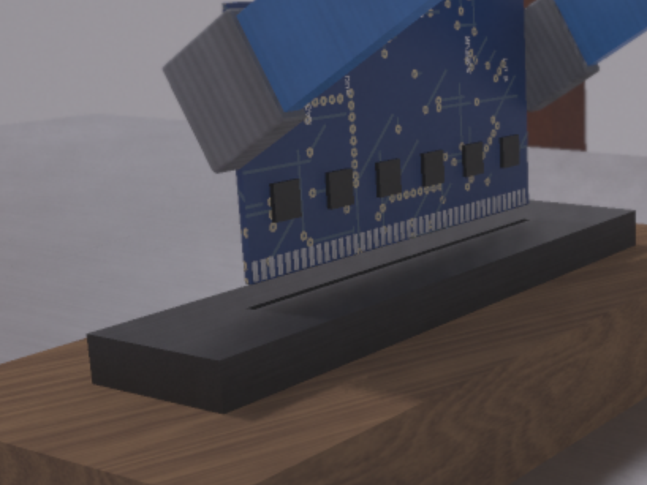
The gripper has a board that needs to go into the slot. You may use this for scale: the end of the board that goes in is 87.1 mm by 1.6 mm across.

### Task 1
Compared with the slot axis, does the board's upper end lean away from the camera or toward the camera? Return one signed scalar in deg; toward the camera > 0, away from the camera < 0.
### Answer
-1
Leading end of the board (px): (407, 238)
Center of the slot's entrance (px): (408, 257)
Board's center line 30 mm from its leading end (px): (400, 89)
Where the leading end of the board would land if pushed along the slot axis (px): (408, 257)
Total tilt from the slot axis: 1°
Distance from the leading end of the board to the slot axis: 0.1 mm
